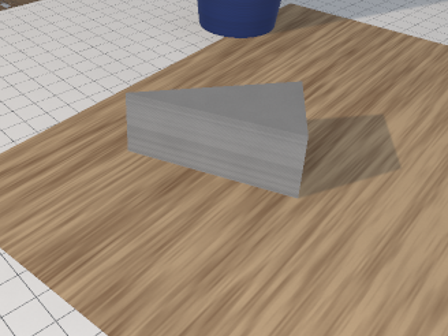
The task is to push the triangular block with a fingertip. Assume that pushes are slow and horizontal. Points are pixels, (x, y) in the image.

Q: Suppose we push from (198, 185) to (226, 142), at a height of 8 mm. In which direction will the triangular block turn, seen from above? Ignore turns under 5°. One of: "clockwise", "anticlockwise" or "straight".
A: clockwise
